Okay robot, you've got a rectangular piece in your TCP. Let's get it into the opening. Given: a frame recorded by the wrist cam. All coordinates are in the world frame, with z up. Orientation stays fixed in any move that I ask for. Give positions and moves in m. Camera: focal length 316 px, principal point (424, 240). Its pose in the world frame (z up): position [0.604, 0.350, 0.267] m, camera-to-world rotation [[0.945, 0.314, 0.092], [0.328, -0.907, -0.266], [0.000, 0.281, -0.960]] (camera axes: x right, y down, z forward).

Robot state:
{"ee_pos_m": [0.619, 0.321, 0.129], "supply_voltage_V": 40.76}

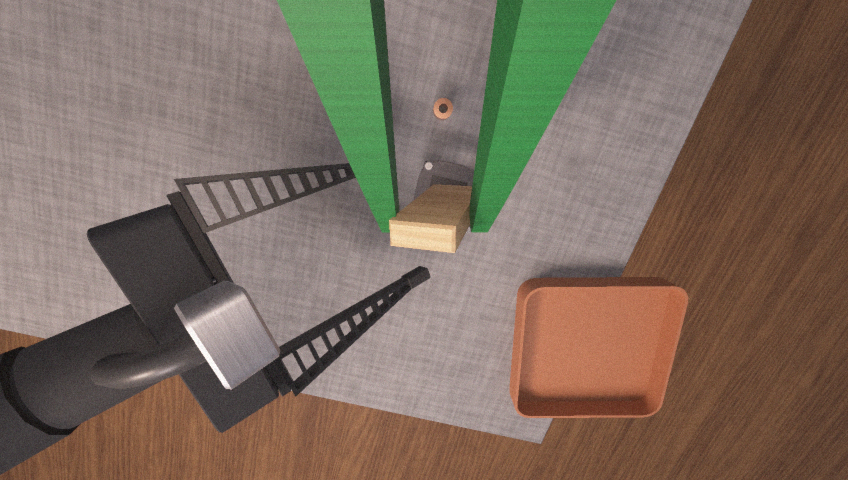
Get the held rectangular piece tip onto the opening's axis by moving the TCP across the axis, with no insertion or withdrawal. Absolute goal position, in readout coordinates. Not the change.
[0.619, 0.319, 0.129]
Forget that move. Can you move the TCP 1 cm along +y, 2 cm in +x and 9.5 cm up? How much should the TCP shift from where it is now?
[0.020, 0.010, 0.095]
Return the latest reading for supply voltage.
40.76 V
